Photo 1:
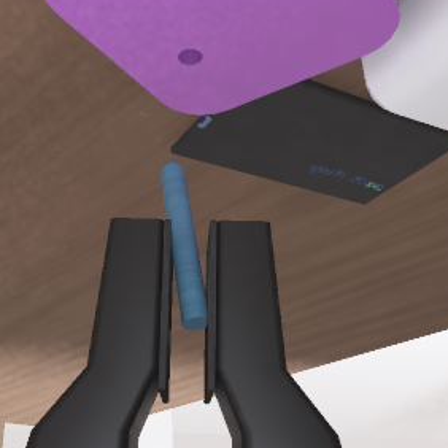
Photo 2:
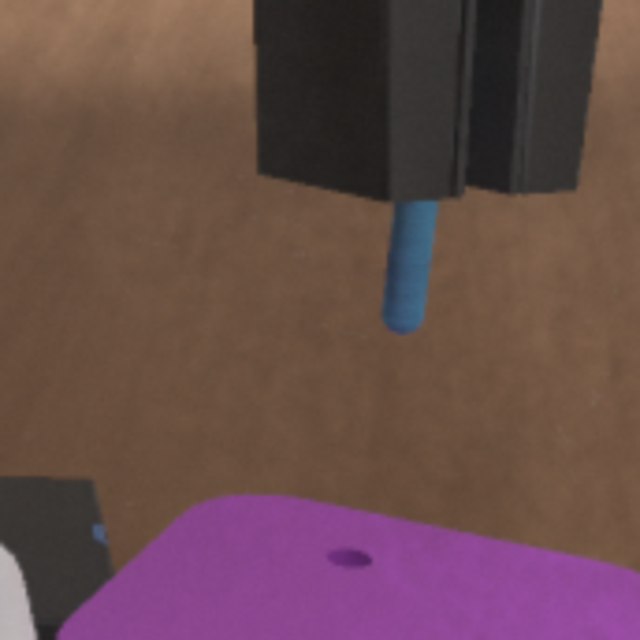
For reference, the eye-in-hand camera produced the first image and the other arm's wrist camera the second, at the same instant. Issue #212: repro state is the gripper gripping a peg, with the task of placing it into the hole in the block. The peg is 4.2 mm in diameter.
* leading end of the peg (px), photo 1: [171, 164]
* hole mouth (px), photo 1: [190, 57]
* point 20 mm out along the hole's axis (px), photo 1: [193, 145]
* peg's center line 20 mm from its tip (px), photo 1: [186, 260]
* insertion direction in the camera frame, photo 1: [-0.04, -0.89, 0.46]
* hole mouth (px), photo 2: [349, 558]
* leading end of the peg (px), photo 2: [400, 331]
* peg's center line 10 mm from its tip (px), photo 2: [411, 240]
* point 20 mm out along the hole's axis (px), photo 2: [368, 372]
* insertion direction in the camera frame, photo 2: [-0.08, 0.92, 0.38]
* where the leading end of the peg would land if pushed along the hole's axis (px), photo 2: [376, 549]
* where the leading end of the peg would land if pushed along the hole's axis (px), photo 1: [169, 59]

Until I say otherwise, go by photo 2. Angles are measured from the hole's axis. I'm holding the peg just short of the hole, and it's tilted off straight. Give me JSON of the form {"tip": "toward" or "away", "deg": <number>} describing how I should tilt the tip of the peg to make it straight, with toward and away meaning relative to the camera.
{"tip": "toward", "deg": 10.1}

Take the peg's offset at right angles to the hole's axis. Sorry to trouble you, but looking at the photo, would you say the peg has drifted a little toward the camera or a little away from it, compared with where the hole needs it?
away

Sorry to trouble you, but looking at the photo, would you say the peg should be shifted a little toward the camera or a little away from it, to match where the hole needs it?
toward

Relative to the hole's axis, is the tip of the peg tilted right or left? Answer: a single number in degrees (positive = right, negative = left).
-0.6

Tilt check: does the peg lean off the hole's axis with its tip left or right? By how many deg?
0.6 deg left

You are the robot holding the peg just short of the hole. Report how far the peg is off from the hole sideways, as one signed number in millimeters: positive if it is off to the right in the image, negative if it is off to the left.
+2.7 mm

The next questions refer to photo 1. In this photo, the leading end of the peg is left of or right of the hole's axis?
left

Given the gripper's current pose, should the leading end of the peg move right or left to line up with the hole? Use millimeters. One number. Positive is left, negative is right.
-4.0
